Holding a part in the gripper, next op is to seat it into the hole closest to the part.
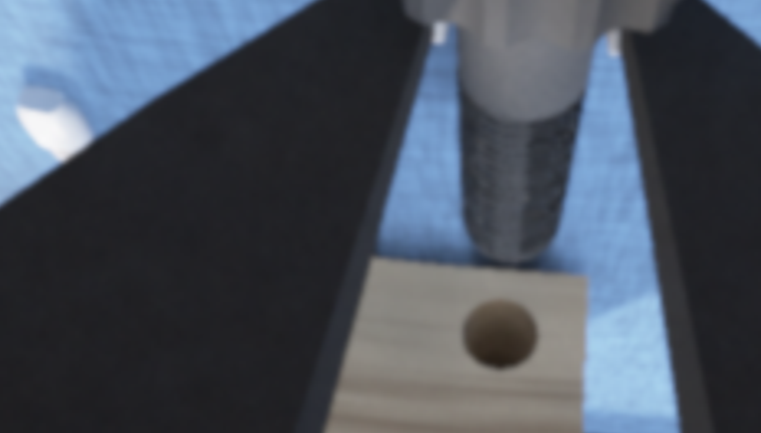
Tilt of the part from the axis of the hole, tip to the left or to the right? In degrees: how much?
0.3 degrees right
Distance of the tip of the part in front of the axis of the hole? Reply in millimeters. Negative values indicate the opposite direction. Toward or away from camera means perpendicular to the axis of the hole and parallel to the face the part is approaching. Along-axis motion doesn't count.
-0.5
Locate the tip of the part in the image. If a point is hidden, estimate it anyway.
(511,217)
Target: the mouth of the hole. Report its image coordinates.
(500,334)
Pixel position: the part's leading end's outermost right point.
(557,221)
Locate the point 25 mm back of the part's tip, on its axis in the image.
(516,164)
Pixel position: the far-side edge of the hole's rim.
(503,299)
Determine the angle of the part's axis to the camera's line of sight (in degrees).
22.0
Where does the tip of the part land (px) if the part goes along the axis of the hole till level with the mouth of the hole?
(500,332)
